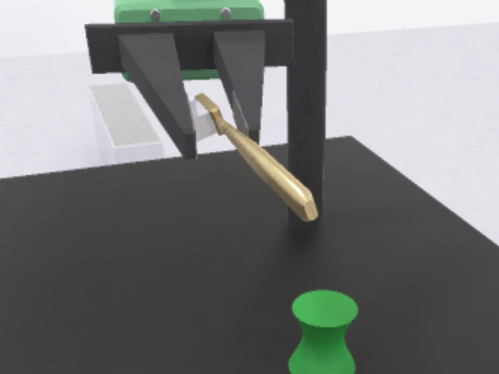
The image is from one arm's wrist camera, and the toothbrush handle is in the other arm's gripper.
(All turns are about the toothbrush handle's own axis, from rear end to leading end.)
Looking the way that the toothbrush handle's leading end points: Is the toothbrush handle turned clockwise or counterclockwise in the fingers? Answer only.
clockwise
